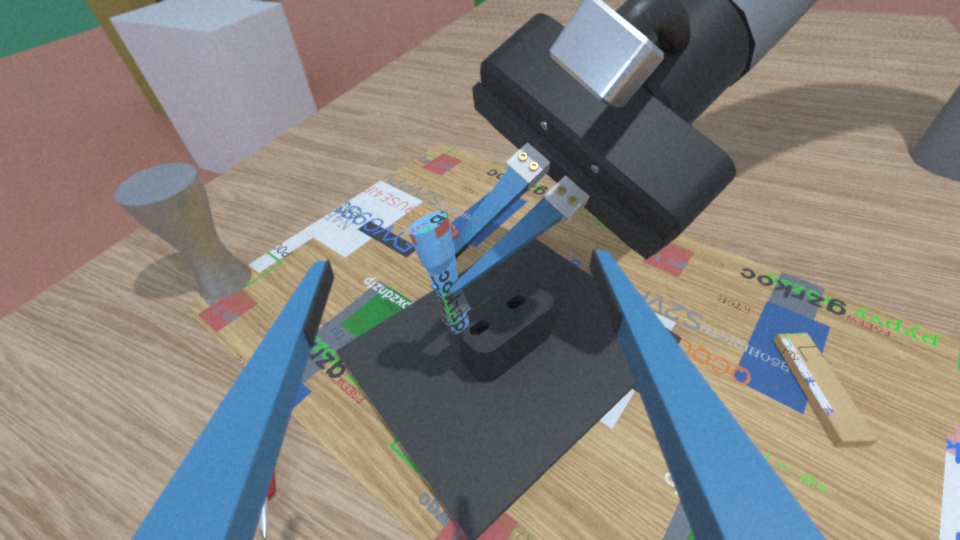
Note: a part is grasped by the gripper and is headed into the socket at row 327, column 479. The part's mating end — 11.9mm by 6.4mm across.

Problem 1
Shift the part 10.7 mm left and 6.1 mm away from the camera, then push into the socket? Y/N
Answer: No. That move goes the wrong way. Tilt the part's top 7.0 degrees right and 9.6 degrees towards the camera, pivoting on its leading end. Twist it 5.4 degrees clockwise, as seen from its top. Move the part 10.7 mm right and 6.1 mm away from the camera. Then push it straight in.

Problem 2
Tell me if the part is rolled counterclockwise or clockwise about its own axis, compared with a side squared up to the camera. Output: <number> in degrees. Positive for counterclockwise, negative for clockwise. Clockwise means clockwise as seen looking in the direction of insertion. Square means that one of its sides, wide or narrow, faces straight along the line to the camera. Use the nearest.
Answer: +29.8
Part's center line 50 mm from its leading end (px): [438, 255]
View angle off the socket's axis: 36.7 degrees
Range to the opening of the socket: 25.8 cm
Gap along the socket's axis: 11.2 mm
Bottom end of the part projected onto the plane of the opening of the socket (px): [462, 338]
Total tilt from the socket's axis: 11.8 degrees
